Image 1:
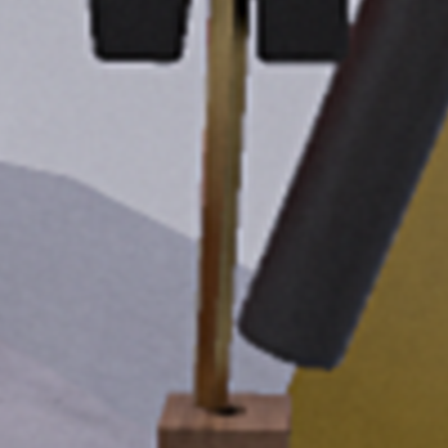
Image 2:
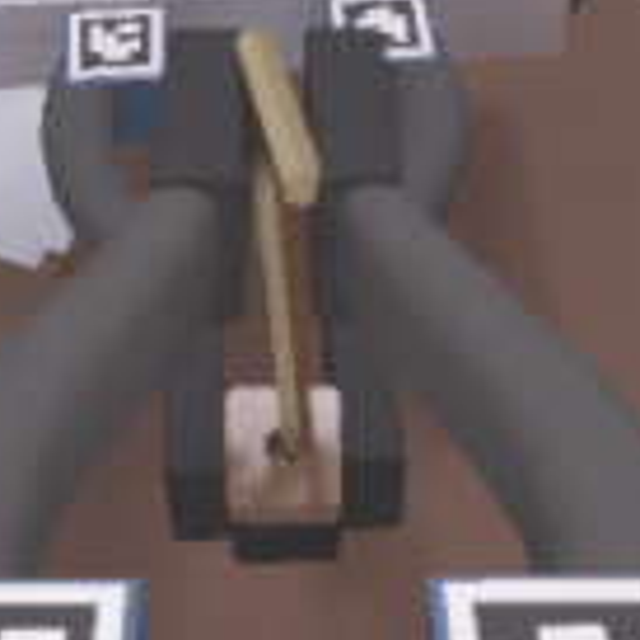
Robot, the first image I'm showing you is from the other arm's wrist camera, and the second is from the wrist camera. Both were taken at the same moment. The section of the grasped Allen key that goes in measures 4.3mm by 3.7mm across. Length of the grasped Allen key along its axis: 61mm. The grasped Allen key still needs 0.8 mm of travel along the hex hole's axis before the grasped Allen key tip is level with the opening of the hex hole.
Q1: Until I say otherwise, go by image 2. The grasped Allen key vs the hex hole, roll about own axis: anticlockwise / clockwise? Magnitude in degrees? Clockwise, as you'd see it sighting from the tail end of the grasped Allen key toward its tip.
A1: Can't tell exactly from this view: probably between 5.0° anticlockwise and 37.0° anticlockwise. A closer look or another angle would help.
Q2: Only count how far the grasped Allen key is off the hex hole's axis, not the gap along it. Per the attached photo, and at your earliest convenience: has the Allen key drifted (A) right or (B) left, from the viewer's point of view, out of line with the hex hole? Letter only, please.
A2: A
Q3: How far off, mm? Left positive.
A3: -1.8 mm
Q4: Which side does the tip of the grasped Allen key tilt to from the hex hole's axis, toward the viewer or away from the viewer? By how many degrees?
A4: toward, 18.9°
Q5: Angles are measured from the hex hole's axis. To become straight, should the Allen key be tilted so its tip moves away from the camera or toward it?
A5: It should be tilted so its tip moves away from the camera.
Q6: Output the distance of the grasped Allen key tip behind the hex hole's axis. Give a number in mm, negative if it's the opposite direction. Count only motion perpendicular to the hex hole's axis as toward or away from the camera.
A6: -0.3
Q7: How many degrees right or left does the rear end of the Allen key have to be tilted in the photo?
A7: 3.1° right.
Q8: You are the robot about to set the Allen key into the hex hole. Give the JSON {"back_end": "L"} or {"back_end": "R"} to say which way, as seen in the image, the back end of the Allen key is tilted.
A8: {"back_end": "L"}
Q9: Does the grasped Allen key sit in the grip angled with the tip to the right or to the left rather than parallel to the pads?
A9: right
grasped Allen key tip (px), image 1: [209, 401]
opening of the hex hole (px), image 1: [226, 410]
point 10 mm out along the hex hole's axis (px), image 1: [227, 319]
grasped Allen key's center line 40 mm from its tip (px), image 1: [227, 48]
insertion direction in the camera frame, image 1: [-0.01, 0.95, 0.30]
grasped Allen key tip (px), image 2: [298, 445]
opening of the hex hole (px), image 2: [283, 445]
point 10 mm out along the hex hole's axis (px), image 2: [282, 413]
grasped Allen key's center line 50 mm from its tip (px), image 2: [265, 124]
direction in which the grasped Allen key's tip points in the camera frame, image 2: [0.09, 0.83, 0.55]
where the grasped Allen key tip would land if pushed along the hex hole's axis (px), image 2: [298, 447]
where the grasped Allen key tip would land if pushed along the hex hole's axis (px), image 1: [209, 408]
